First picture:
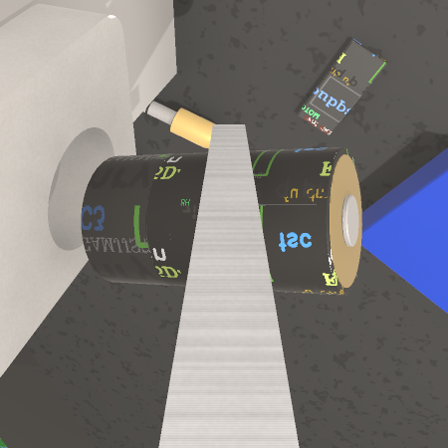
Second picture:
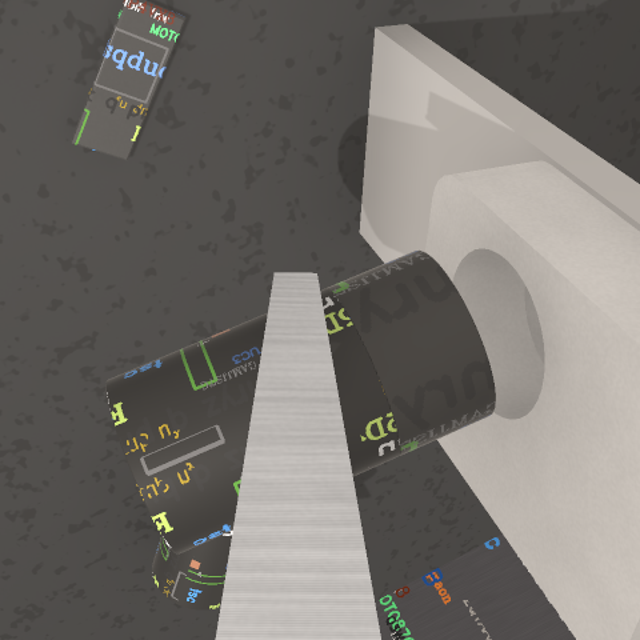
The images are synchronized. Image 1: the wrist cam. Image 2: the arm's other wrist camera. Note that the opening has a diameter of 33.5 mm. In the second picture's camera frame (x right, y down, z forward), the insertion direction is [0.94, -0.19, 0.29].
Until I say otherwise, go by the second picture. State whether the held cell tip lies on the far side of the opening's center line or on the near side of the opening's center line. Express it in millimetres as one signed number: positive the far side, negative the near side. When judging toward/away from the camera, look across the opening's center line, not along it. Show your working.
The second picture: leading end at [452, 332], opening at [493, 334]
The first picture: leading end at [118, 218], opening at [84, 189]
Let g be the gap along the axis, d the offset away from the second picture's camera, and s the offset downward in the second picture
s ≈ -2.0 mm
In the second picture it looks 7.1 mm out along the axis: 0.87 g + 0.49 d = 7.1
In the first picture it looks 5.3 mm across the axis (down is positive): -1.0 d - 0.06 s = 5.3
Solving: g = 11.1 mm, d = -5.2 mm
Final answer: -5.2
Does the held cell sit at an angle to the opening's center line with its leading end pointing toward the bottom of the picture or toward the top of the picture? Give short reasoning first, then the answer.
Leading end at [452, 332]
50 mm back along its center line: [199, 441]
If it were straight, that would be at [186, 390]
The difference has a component of 54.1 px toward the bottom of the picture
At about 5.81 px/mm, that's 54.1 / 5.81 = 9.3 mm
Its back end leans asin(9.3 / 50) = 11° that way, so its leading end points toward the top of the picture
Final answer: up
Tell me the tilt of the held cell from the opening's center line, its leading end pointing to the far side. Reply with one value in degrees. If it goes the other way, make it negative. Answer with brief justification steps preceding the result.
If it were straight, the held cell would be seen about 63° from end-on
It's seen about 75° from end-on
Its back end leans 75 - 63 = 12° to the far side, so its leading end points to the near side
Final answer: -12
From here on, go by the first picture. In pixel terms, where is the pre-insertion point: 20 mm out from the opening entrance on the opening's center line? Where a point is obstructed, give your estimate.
[152, 206]
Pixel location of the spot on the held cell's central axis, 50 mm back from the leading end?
[300, 220]
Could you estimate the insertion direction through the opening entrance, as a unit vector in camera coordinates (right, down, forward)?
[-0.94, -0.21, 0.27]
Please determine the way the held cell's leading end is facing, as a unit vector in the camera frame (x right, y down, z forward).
[-0.91, 0.03, 0.41]
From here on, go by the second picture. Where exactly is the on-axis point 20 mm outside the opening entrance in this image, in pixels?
[399, 355]
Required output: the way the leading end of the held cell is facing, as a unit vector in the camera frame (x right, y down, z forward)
[0.92, -0.39, 0.10]
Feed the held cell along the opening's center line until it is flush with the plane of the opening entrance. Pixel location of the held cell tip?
[504, 321]
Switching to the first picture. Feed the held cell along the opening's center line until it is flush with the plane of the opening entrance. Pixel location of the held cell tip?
[81, 208]
